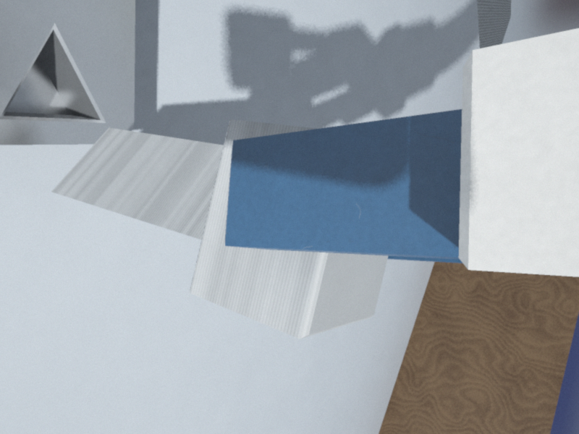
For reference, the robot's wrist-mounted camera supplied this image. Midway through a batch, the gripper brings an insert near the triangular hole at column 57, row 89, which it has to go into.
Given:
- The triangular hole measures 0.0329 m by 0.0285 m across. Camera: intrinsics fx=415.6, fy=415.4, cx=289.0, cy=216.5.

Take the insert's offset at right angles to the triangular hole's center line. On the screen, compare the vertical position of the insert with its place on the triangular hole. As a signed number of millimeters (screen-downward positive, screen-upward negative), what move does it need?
-24.6 mm

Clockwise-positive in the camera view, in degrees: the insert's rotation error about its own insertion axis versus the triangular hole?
15°

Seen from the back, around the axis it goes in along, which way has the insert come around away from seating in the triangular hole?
Clockwise

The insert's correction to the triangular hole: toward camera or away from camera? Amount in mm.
Toward camera, 2.6 mm.
